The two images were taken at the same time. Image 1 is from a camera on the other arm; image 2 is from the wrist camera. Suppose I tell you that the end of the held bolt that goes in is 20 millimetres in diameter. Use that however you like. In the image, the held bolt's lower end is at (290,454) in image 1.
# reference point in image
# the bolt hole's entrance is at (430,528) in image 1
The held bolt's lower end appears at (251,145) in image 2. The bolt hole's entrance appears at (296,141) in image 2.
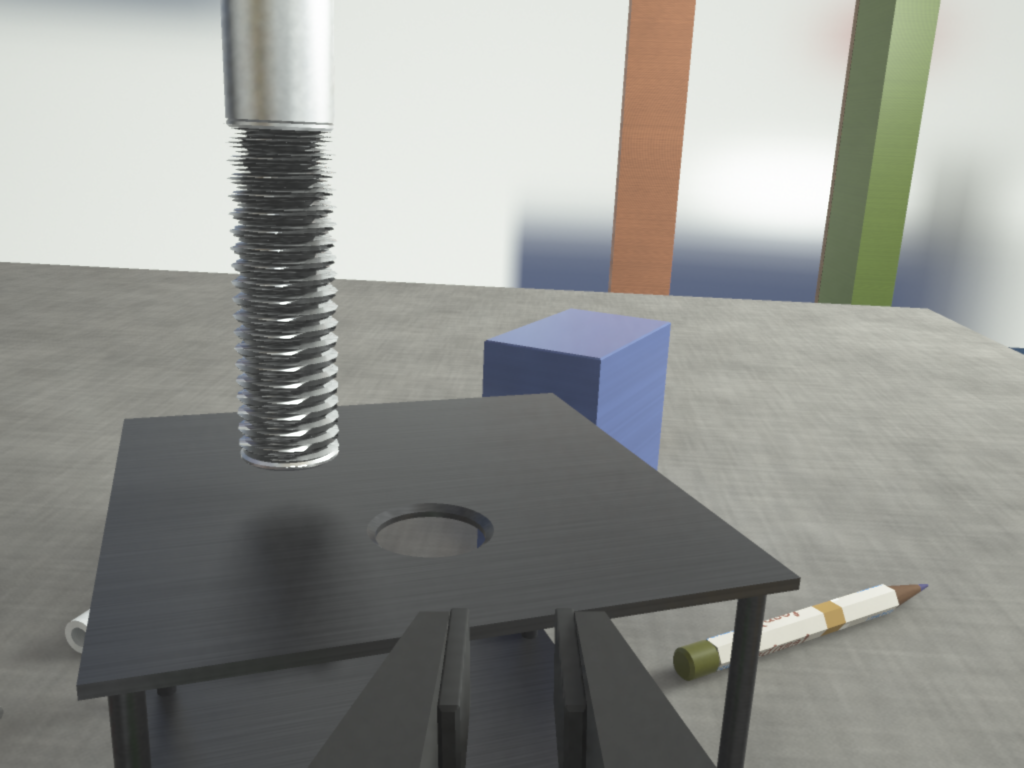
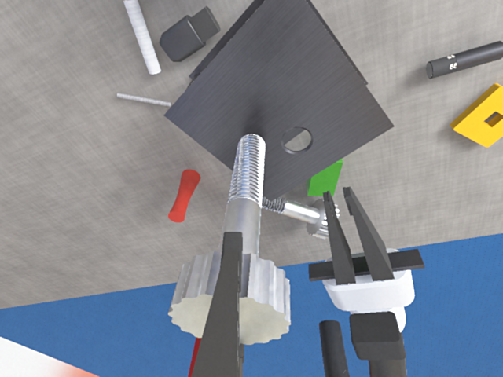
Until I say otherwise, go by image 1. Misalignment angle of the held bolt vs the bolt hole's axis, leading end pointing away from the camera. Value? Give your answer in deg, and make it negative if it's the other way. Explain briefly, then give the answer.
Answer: Leading end at (290,454)
50 mm back along its center line: (283,203)
If it were straight, that would be at (283,203)
The difference has a component of 0.0 px toward the camera
At about 0.61 px/mm, that's 0.0 / 0.61 = 0.0 mm
Its rear end leans asin(0.0 / 50) = 0° that way
Answer: 0
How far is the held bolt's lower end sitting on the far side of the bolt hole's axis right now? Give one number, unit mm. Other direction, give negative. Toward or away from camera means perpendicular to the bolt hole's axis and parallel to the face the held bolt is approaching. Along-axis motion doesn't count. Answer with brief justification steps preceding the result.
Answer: Image 1: leading end at (290,454), bolt hole at (430,528)
Image 2: leading end at (251,145), bolt hole at (296,141)
Let g be the gap along the axis, d the offset away from image 1's camera, and s the offset to the right in image 1
s ≈ -27.1 mm
In image 1 it looks 14.6 mm out along the axis: 0.91 g + 0.42 d + 0.04 s = 14.6
In image 2 it looks -0.9 mm out along the axis: 0.54 g - 0.77 d - 0.34 s = -0.9
Solving: g = 8.4 mm, d = 19.1 mm
Answer: 19.1
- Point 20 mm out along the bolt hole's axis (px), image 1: (432,428)
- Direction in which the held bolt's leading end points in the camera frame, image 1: [-0.04, 0.96, 0.28]
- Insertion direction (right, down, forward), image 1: [-0.04, 0.96, 0.28]
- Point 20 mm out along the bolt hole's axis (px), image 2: (298,156)
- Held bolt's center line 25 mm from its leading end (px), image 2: (249,166)
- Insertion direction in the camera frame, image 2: [0.07, -0.67, 0.73]
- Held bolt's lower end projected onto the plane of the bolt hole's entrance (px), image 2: (252,138)
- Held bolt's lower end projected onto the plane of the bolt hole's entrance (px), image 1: (291,493)
